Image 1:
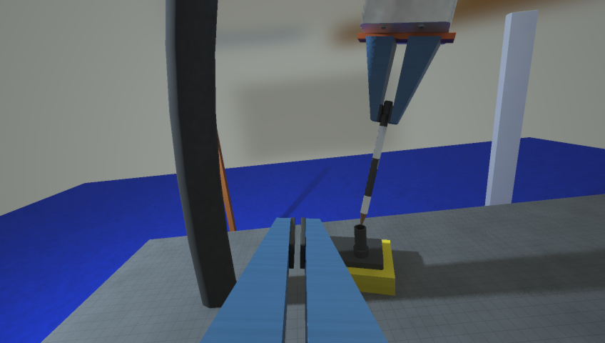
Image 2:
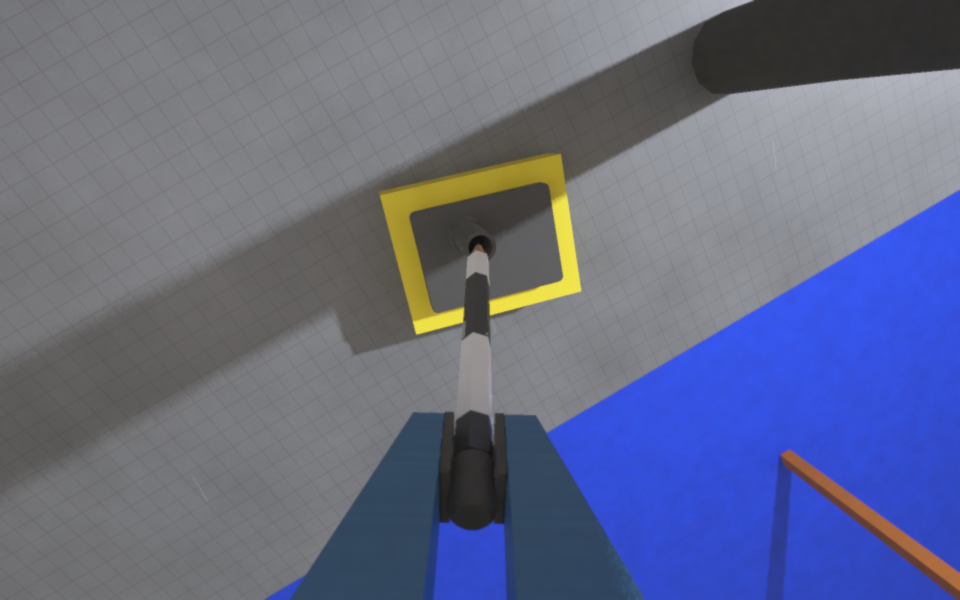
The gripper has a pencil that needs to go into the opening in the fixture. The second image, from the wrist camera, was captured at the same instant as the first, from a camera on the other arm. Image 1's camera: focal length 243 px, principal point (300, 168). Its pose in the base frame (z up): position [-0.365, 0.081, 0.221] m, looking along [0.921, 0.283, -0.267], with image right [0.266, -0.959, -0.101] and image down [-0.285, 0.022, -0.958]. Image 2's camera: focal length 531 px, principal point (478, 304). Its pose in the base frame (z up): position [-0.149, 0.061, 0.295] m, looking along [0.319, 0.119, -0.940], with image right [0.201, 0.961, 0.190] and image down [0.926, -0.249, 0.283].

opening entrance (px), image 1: (360, 227)
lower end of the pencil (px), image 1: (360, 227)
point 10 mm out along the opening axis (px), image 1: (359, 219)
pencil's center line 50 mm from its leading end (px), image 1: (369, 187)
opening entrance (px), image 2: (480, 247)
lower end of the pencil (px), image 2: (478, 243)
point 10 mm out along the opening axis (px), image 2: (485, 251)
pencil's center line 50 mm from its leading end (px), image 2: (477, 293)
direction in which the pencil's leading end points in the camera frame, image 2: [0.01, -0.46, 0.89]
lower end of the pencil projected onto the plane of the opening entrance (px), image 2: (478, 243)
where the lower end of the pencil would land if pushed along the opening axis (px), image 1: (360, 228)

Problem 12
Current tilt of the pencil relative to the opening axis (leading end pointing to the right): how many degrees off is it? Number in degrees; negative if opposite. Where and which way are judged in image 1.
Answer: -14

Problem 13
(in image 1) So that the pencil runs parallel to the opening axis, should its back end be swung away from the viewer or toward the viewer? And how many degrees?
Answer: toward, 7°

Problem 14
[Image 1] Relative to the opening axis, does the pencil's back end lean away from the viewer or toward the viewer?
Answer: away

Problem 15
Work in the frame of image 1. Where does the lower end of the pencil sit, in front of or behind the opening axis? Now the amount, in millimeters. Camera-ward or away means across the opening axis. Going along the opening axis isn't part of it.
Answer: in front, 1.9 mm
